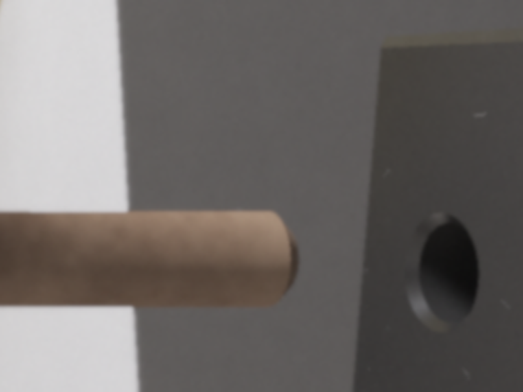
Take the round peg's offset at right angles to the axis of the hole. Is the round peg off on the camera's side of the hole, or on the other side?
the camera's side
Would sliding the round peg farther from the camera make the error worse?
No
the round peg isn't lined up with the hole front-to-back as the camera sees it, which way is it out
forward, toward the camera
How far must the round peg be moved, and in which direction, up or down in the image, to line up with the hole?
2 mm down
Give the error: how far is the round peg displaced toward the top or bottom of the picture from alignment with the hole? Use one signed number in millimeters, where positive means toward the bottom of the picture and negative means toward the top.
-2 mm
